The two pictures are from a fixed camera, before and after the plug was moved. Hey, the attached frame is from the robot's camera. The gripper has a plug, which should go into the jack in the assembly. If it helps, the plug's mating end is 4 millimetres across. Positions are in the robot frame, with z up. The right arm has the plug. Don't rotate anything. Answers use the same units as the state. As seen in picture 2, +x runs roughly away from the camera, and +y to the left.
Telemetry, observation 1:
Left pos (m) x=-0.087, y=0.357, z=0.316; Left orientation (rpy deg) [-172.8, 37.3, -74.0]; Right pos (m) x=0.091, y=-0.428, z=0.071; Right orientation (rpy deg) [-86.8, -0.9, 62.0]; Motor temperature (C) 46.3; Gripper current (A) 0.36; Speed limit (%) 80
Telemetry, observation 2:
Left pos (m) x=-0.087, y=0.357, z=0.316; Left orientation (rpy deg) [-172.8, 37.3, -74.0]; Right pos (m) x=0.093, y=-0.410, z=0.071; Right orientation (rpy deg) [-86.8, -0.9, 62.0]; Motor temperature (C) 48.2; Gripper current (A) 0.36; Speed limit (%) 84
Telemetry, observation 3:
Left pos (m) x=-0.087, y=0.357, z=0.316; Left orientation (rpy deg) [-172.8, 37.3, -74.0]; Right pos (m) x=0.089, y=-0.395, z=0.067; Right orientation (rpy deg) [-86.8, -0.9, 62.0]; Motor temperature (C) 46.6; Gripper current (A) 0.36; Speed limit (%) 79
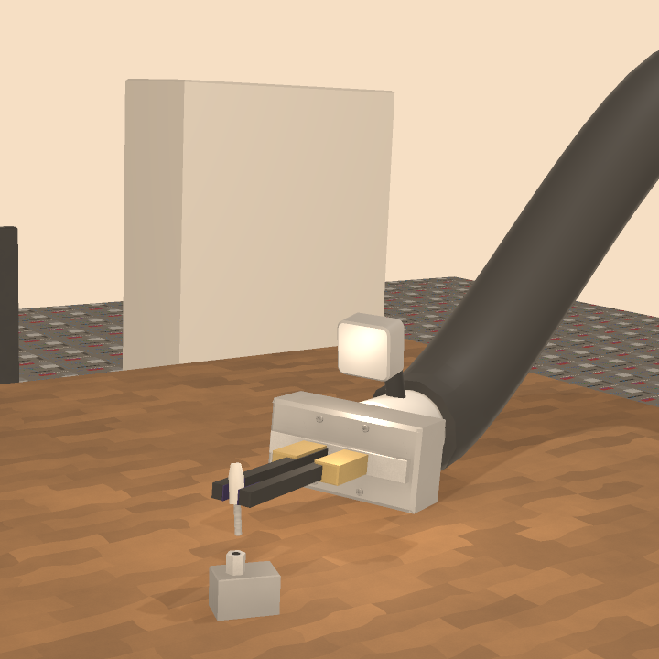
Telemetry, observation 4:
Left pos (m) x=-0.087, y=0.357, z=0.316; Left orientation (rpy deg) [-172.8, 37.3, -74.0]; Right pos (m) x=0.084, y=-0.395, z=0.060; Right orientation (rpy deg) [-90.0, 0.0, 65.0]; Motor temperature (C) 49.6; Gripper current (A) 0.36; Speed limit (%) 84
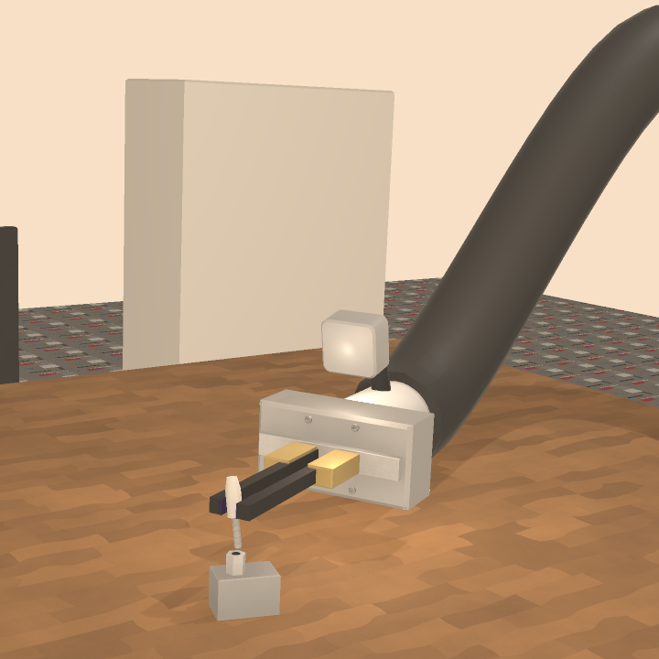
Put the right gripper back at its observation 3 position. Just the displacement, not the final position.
x=0.005, y=0.000, z=0.007

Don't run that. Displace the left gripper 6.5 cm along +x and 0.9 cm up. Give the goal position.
x=-0.022, y=0.357, z=0.325
